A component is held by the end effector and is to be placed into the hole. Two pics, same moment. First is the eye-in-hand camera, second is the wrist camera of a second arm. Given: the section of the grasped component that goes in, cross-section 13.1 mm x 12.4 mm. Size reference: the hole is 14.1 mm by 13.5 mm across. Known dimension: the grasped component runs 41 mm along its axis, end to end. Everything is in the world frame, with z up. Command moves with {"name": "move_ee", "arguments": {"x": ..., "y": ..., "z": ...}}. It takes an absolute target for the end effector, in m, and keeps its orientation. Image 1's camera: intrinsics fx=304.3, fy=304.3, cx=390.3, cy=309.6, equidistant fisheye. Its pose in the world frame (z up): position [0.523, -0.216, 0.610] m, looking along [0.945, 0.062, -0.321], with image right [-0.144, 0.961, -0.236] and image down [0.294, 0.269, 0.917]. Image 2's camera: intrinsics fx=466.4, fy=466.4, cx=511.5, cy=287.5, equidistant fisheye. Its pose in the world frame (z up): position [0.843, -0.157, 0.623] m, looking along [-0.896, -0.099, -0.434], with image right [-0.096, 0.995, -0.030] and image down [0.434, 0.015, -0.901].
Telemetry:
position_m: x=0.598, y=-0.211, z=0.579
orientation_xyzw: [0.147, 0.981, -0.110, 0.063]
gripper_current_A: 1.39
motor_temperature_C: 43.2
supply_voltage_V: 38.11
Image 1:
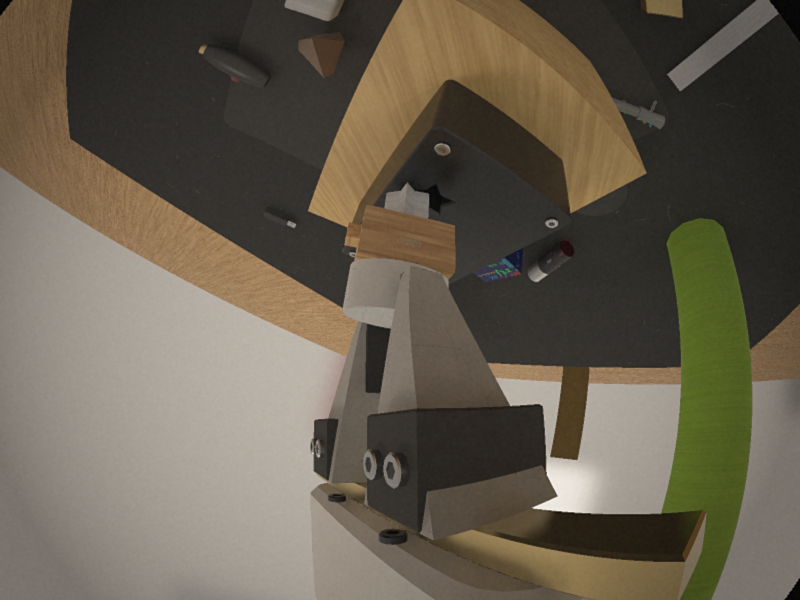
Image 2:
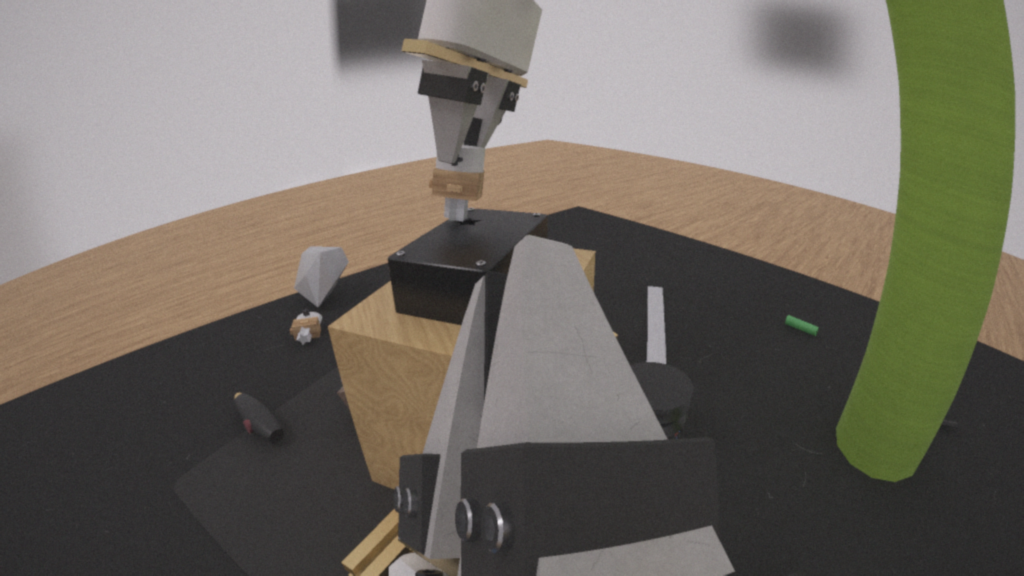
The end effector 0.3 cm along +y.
{"name": "move_ee", "arguments": {"x": 0.598, "y": -0.208, "z": 0.579}}

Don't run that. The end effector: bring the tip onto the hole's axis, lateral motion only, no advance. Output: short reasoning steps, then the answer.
Now at x=0.598, y=-0.211, z=0.579
Move by x=0.000, y=0.007, z=0.000
x: 0.598 + 0.000 = 0.598
y: -0.211 + 0.007 = -0.204
z: 0.579 + 0.000 = 0.579
=> {"name": "move_ee", "arguments": {"x": 0.598, "y": -0.204, "z": 0.579}}
